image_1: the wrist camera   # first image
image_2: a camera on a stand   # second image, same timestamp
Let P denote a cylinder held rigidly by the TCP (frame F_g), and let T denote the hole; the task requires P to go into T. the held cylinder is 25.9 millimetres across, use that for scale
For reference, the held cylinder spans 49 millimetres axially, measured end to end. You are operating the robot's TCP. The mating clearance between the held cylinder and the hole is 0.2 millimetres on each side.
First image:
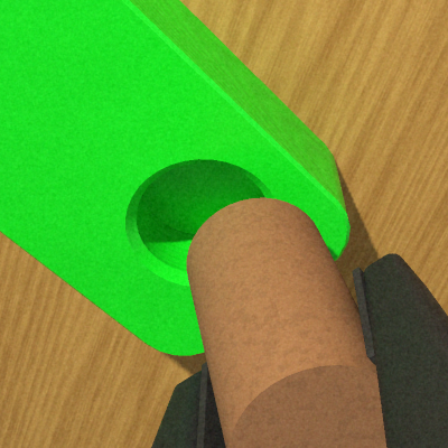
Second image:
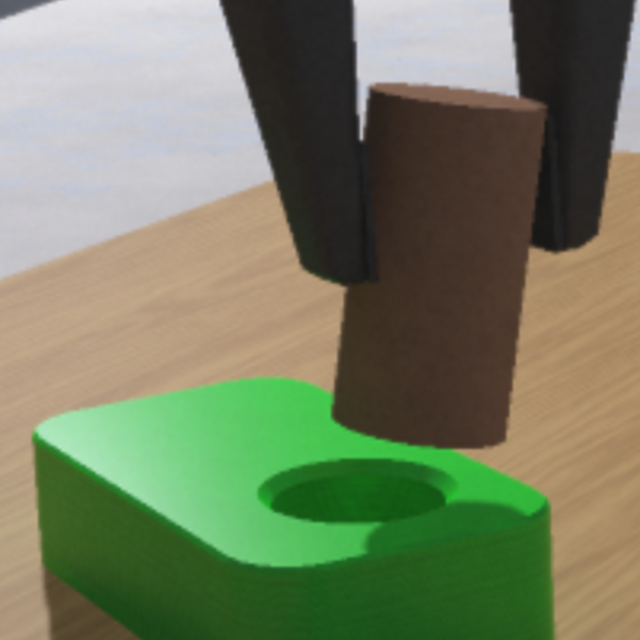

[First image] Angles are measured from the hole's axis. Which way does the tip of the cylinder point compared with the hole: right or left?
Left
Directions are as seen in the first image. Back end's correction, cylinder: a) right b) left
b
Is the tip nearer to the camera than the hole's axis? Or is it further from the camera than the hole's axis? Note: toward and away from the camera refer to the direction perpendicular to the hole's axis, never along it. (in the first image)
further
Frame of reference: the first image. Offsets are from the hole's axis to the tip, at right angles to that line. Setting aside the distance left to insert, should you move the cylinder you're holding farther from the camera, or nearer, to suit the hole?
Nearer
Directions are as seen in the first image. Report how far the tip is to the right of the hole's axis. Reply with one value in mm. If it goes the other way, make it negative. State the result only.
9.8
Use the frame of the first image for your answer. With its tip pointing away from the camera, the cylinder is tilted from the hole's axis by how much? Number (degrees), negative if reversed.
6
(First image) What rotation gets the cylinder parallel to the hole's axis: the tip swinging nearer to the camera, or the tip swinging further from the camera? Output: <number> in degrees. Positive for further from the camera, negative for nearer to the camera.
-6
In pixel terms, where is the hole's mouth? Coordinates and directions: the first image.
(203, 225)
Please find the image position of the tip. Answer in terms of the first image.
(255, 260)
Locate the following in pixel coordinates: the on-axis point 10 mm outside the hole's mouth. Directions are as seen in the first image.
(202, 256)
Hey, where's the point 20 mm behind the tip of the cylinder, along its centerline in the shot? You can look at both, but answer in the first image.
(277, 321)
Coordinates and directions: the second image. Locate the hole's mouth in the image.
(357, 489)
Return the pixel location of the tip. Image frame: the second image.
(418, 425)
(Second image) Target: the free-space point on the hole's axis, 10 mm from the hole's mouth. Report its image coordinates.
(354, 425)
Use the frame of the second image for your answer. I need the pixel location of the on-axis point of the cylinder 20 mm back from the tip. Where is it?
(433, 293)
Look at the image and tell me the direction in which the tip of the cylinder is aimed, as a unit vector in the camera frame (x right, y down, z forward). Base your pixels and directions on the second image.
[-0.10, 0.99, 0.12]
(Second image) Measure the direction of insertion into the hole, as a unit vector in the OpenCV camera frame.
[0.07, 0.98, 0.18]
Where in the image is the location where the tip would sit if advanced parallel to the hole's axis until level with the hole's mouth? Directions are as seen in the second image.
(421, 493)
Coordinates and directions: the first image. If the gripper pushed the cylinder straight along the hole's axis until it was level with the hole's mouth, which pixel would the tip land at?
(253, 227)
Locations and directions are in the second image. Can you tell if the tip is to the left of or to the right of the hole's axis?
right
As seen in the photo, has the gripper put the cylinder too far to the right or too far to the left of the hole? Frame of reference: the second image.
It has put it too far to the right.
